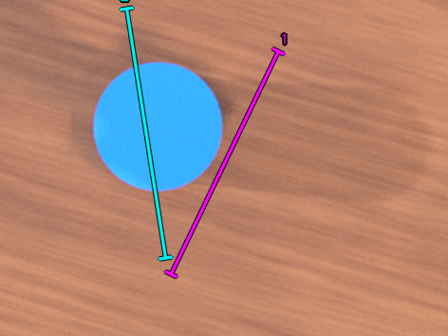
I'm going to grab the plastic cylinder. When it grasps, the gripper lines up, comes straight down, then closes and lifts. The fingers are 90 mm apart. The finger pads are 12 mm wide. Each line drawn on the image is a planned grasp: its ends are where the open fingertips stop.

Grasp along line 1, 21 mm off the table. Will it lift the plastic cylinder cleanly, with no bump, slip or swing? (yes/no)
no
